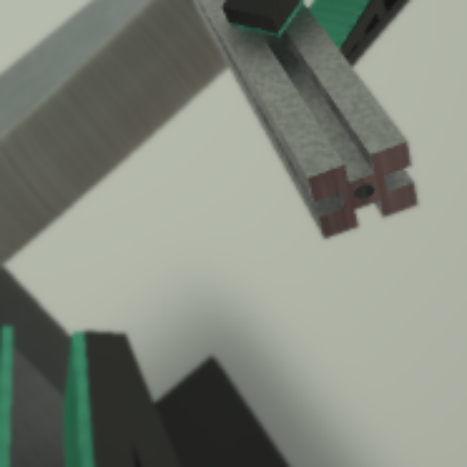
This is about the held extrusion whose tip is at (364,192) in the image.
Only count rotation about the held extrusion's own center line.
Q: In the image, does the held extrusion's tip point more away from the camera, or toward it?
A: toward

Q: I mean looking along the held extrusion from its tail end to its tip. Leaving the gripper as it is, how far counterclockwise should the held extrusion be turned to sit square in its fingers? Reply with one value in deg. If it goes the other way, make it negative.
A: -6
